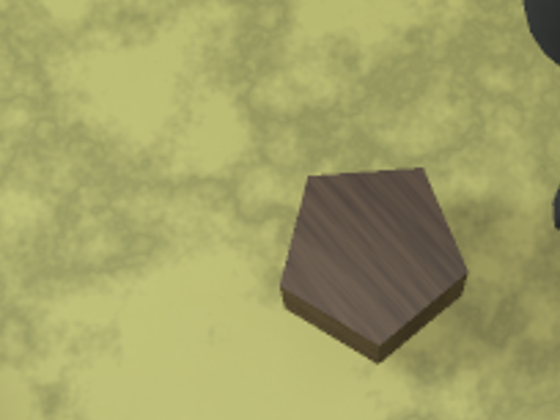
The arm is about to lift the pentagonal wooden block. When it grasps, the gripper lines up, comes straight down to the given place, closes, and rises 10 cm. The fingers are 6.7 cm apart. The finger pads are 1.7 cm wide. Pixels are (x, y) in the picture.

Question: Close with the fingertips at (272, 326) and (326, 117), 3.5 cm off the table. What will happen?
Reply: The fingers miss it, and close on air.
